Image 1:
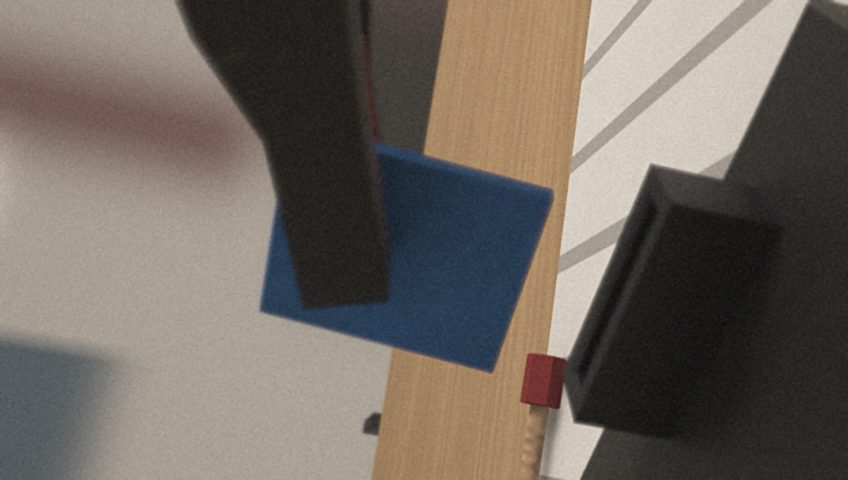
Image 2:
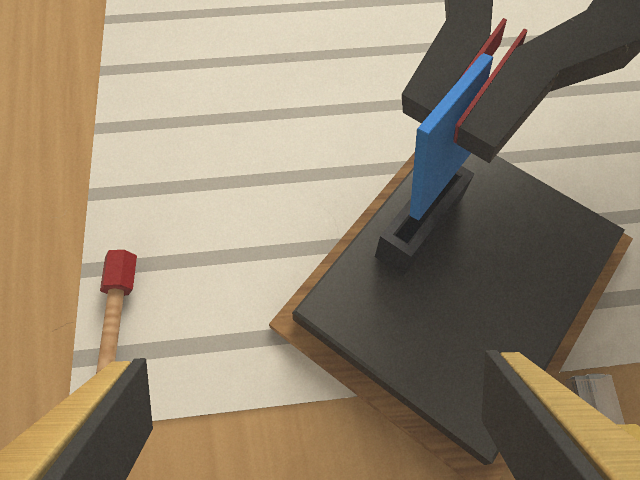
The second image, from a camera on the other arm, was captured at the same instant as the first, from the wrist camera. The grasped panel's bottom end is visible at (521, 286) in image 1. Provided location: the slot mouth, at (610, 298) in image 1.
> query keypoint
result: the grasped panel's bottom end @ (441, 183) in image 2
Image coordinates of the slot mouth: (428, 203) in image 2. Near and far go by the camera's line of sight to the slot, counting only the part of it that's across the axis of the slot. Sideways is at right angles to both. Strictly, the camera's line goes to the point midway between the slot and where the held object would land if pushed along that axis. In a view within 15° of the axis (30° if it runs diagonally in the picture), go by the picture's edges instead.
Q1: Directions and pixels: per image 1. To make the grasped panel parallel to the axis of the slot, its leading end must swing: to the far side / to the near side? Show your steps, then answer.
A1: If it were straight, the grasped panel would be seen about 75° from end-on
It's seen about 82° from end-on
Its back end leans 82 - 75 = 7° to the far side, so its leading end points to the near side
Final answer: Far side
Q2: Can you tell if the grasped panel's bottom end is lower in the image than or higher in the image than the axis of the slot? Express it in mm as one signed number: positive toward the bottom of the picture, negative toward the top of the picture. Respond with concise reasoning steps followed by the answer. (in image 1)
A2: Leading end at (521, 286), slot at (610, 298)
Gap along the axis ≈ 13.3 mm
Pushed straight in, it lands at (612, 304)
Its miss has a component of 5.8 px toward the bottom of the picture
Scale that way ≈ 7.04 px/mm
Offset = 5.8 / 7.04 = 0.8 mm
Final answer: 0.8
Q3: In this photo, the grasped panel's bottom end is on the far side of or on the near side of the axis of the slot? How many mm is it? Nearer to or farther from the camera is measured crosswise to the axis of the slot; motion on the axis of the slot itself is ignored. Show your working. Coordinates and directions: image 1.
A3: Image 1: leading end at (521, 286), slot at (610, 298)
Image 2: leading end at (441, 183), slot at (428, 203)
Let g be the gap along the axis, d the offset away from image 1's camera, and s the offset downward in image 1
s ≈ 0.8 mm
In image 1 it looks 12.1 mm out along the axis: 0.94 g + 0.35 d = 12.1
In image 2 it looks 1.2 mm across the axis (right is positive): -0.95 d + 0.3 s = 1.2
Solving: g = 13.2 mm, d = -1.0 mm
Final answer: Near side, 1.0 mm
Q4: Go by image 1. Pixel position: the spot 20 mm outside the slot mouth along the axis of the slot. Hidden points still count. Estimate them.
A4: (475, 271)
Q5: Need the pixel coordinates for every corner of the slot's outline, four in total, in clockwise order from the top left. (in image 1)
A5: (647, 196), (655, 212), (577, 390), (572, 370)
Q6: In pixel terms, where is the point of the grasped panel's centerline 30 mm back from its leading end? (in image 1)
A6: (313, 231)
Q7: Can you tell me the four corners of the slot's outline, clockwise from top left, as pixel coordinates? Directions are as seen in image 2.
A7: (448, 167), (460, 175), (407, 242), (395, 234)
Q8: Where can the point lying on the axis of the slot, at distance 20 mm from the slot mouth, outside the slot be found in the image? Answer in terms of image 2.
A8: (443, 167)
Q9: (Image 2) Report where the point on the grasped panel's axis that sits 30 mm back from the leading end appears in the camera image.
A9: (453, 108)
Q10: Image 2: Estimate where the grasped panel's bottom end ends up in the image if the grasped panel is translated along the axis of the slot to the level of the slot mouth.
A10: (432, 206)
